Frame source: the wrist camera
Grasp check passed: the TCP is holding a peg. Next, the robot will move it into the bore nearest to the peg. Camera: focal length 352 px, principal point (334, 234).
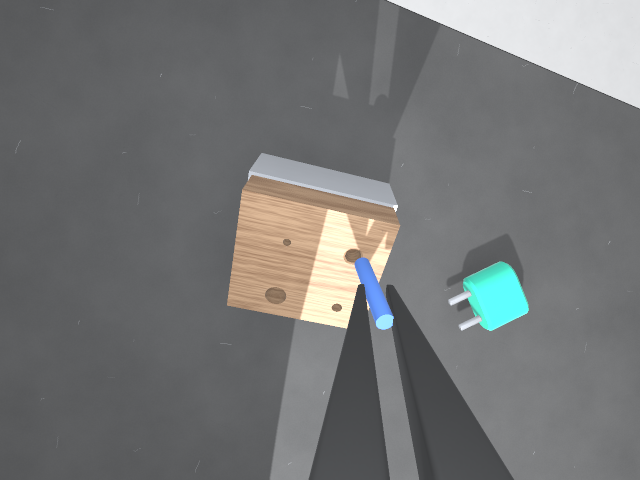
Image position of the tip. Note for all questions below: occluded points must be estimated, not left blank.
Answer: (362, 264)

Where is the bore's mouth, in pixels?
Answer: (353, 256)

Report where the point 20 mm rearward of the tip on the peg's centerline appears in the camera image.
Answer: (370, 285)

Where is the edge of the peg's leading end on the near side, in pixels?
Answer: (361, 257)

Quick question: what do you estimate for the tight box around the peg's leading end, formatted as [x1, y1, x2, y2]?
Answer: [354, 257, 369, 270]

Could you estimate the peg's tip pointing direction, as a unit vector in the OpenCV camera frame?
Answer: [-0.15, -0.47, 0.87]

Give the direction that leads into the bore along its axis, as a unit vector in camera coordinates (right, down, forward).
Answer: [0.00, -0.47, 0.88]

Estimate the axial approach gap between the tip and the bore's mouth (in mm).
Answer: 2.1

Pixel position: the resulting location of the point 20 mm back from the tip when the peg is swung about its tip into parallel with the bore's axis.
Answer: (364, 285)

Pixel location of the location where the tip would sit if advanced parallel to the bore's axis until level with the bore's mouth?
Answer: (361, 262)

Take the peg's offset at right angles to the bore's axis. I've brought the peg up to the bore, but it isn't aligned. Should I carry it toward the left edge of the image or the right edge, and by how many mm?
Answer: The left edge, 4.4 mm

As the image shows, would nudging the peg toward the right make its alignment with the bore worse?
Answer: Yes

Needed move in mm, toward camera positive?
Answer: 4.1 mm

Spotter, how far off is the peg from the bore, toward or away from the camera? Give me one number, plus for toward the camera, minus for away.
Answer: -4.1 mm

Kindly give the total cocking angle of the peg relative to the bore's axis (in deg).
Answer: 9
